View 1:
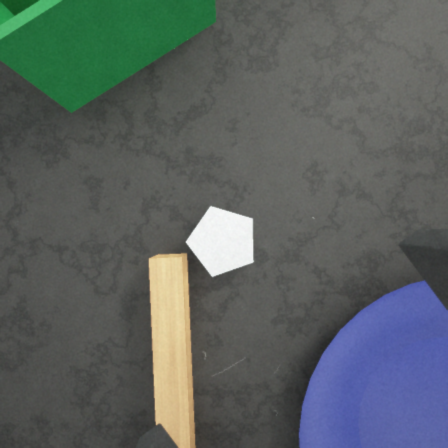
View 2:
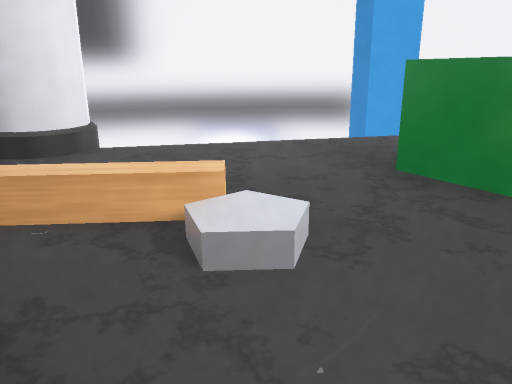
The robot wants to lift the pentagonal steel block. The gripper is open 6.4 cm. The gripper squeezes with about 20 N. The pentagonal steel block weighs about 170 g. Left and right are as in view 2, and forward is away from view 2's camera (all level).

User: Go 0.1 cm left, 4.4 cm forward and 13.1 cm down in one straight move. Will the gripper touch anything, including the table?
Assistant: Yes.
